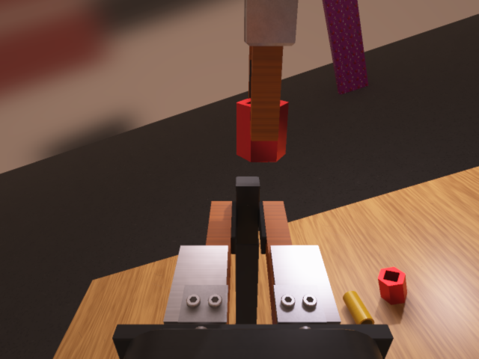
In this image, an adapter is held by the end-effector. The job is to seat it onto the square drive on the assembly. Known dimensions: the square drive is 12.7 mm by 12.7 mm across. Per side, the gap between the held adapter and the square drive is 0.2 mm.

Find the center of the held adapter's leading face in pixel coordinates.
(261, 154)
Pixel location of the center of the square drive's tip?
(247, 181)
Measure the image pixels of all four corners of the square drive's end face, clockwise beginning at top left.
(236, 176), (258, 176), (260, 186), (235, 186)
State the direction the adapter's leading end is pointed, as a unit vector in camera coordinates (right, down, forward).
[0.00, 0.91, 0.41]
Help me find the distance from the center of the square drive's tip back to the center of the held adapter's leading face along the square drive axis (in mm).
15.2 mm
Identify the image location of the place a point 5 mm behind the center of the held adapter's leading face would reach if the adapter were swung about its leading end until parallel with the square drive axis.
(261, 145)
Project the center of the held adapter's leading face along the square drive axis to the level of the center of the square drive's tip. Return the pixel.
(260, 181)
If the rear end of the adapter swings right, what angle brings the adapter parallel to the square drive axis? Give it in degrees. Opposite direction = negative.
0
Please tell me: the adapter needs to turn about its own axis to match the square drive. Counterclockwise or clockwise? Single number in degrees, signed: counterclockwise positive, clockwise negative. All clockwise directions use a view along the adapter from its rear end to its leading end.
+27
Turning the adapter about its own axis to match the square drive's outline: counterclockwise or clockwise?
Counterclockwise
